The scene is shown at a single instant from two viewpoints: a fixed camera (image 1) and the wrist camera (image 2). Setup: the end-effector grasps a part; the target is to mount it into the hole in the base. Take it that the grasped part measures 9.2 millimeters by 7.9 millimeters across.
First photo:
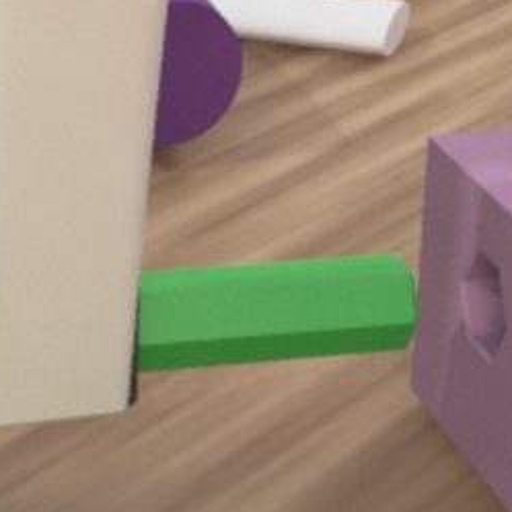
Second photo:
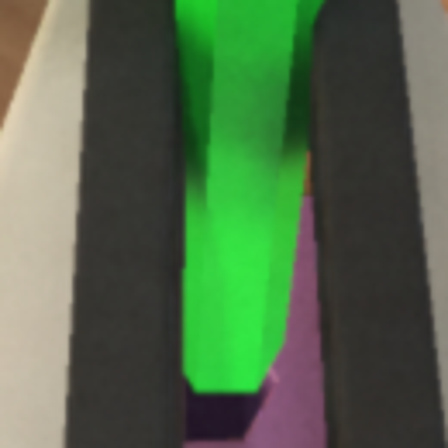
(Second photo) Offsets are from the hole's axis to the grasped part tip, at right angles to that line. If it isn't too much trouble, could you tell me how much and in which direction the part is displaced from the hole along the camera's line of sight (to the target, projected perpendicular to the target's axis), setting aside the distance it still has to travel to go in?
1 mm toward the camera

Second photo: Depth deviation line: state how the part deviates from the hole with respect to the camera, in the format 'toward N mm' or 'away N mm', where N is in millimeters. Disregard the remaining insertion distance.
toward 1 mm

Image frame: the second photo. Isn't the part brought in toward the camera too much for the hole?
Yes

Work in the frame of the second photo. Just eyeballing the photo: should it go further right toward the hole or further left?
It should go further left.

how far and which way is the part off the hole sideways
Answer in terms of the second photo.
1 mm right

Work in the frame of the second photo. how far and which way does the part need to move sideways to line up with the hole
1 mm left

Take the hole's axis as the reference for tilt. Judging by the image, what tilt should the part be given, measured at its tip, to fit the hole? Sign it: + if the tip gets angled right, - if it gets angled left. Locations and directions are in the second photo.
3°

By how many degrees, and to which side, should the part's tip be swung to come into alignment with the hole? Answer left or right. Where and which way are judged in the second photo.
3 degrees, right

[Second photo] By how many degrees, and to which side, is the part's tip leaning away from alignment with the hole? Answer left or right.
3 degrees, left
